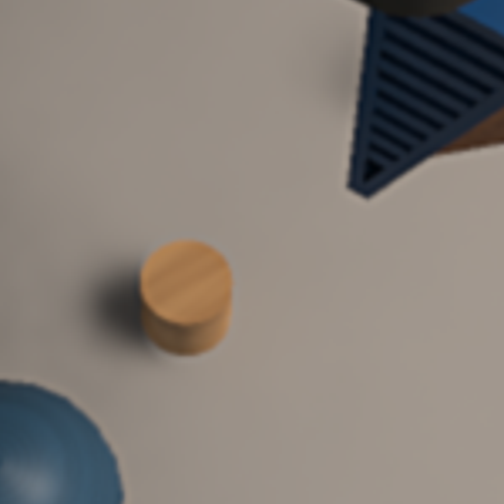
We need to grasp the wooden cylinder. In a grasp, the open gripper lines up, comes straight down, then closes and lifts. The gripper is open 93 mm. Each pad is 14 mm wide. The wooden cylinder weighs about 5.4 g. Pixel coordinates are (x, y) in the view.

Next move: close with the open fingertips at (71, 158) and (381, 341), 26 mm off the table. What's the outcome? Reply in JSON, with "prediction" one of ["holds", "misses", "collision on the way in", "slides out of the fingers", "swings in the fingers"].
{"prediction": "misses"}
